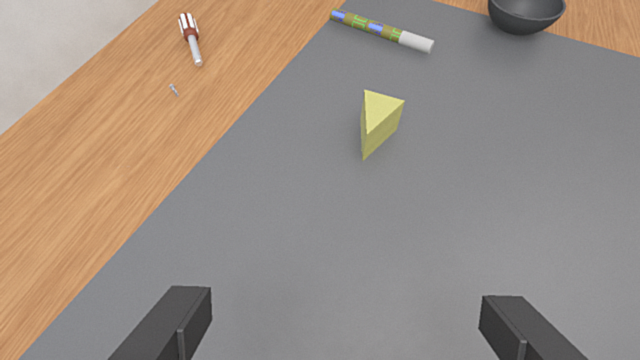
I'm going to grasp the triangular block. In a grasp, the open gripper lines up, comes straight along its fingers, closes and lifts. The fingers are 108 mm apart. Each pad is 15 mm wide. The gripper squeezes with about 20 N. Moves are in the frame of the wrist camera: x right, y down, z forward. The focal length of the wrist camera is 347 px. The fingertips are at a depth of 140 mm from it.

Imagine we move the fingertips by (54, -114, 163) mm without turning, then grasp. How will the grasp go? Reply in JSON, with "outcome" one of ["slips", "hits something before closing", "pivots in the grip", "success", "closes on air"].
{"outcome": "closes on air"}

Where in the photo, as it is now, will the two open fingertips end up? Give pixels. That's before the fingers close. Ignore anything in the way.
(331, 107) and (455, 110)

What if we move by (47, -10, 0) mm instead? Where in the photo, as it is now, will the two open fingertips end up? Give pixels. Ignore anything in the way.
(328, 278) and (597, 286)

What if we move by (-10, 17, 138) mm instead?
(253, 264) and (388, 268)
